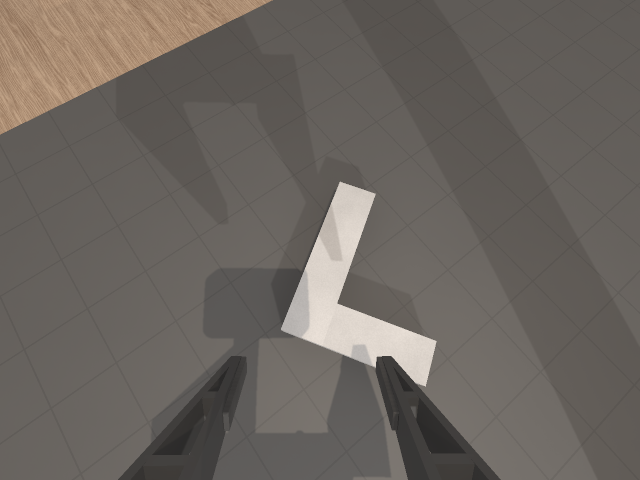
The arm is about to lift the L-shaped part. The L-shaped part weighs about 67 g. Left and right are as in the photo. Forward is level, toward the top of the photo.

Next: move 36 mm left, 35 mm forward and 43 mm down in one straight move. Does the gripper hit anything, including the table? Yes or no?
Yes

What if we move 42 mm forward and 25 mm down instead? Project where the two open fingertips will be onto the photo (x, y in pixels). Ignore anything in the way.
[260, 282] and [363, 282]

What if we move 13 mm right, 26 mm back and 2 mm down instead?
[272, 429] and [407, 428]

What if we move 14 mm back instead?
[244, 398] and [377, 398]

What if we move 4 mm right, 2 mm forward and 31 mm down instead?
[264, 358] and [371, 359]
